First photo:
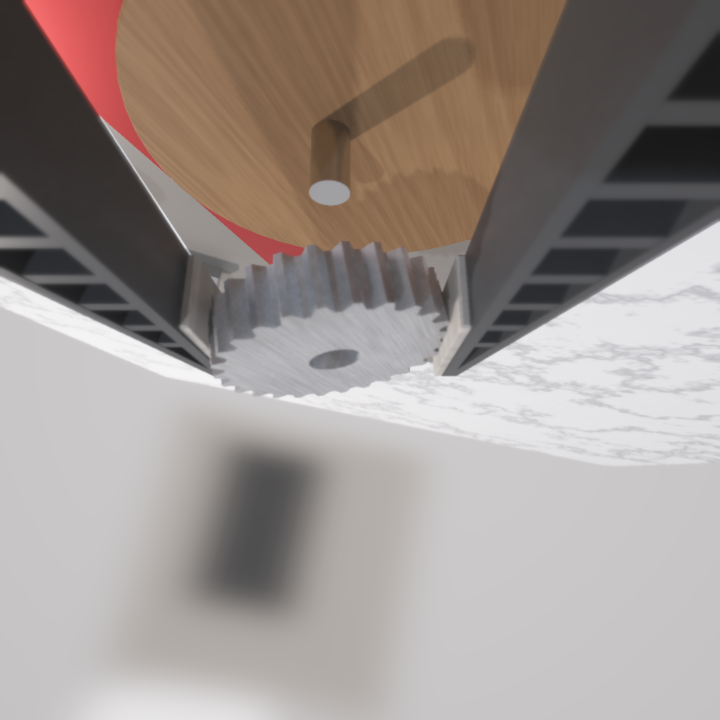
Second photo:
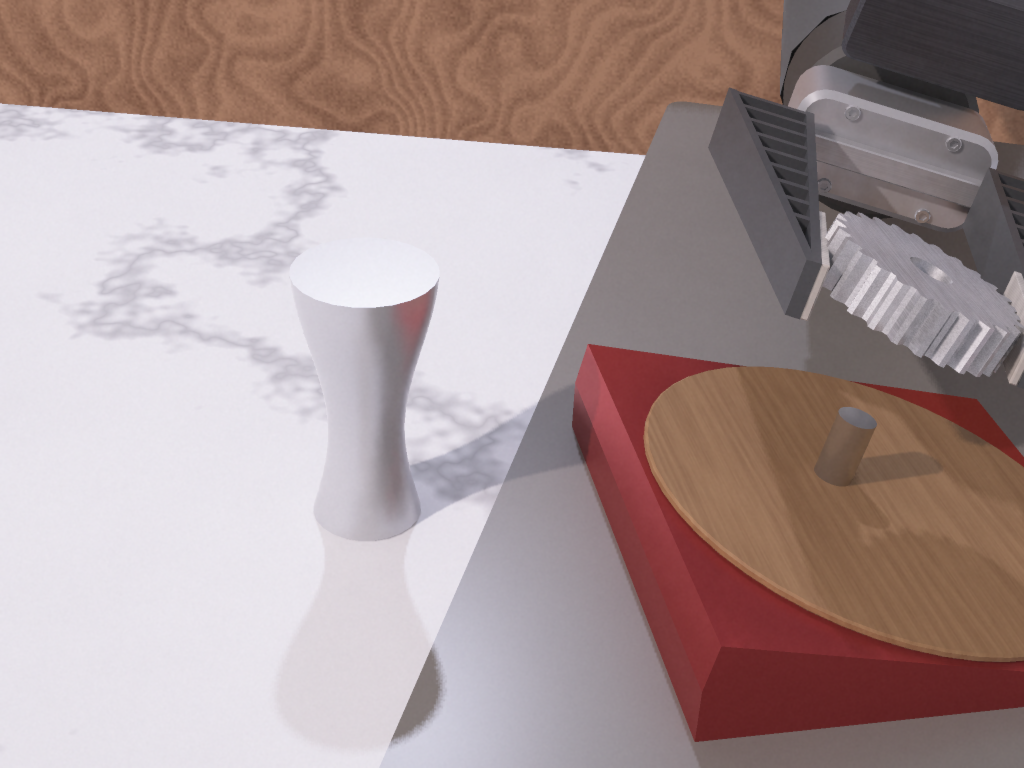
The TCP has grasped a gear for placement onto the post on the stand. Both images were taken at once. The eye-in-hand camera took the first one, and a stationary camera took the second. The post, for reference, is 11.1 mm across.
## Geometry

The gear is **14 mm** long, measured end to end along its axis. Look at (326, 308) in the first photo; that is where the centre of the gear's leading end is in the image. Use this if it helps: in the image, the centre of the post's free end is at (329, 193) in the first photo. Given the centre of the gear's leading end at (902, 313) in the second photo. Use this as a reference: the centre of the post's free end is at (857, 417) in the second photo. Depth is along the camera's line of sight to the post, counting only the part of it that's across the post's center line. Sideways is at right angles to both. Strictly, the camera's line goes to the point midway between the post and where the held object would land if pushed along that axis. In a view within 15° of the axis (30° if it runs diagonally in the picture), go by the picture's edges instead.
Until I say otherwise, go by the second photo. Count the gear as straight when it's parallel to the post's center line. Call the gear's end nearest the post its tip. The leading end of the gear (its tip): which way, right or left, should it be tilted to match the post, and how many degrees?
Right, 9°
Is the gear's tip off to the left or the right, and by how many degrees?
The left, 9°
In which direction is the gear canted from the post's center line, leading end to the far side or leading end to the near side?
near side
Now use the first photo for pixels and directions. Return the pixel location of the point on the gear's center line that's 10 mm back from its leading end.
(332, 345)
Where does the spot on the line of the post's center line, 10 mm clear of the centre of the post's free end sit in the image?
(328, 225)
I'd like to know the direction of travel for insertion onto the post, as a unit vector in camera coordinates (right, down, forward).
[0.00, -0.95, 0.31]
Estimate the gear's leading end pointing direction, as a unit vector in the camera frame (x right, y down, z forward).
[-0.18, -0.91, 0.36]
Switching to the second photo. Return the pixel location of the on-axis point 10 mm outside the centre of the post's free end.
(871, 387)
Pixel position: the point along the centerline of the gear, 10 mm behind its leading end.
(923, 282)
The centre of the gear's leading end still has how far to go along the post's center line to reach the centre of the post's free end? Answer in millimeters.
33.3 mm
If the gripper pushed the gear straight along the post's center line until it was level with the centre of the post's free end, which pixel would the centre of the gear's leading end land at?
(856, 417)
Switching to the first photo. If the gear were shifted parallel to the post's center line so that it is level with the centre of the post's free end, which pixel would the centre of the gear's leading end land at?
(328, 193)
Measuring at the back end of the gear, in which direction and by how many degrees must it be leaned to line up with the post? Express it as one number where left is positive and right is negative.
+10°
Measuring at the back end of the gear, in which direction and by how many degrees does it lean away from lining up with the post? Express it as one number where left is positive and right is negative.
-10°
